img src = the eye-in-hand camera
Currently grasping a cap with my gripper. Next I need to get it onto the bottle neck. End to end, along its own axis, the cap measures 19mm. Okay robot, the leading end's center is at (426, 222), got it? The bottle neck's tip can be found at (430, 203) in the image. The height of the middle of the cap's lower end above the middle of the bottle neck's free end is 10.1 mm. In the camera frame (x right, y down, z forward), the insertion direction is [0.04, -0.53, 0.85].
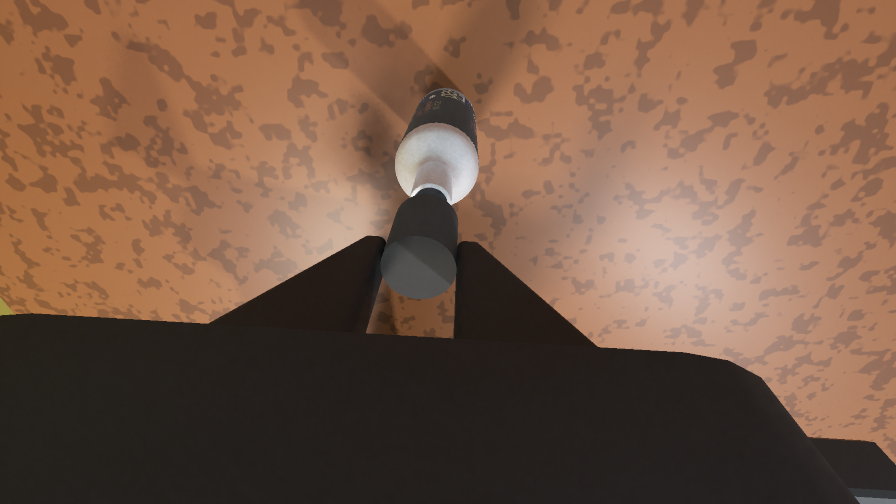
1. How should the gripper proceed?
It's lined up and straight, so push it straight on.

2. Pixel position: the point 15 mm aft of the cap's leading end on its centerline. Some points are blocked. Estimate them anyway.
(420, 257)

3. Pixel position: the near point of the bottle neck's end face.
(433, 184)

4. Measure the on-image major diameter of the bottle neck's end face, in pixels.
43 px

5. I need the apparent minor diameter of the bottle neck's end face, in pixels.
38 px

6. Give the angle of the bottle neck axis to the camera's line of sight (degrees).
26 degrees

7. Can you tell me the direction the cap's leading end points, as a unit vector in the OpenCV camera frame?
[0.04, -0.53, 0.85]

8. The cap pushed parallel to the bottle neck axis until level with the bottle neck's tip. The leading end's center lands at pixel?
(430, 203)

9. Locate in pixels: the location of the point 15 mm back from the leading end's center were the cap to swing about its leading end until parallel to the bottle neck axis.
(420, 257)
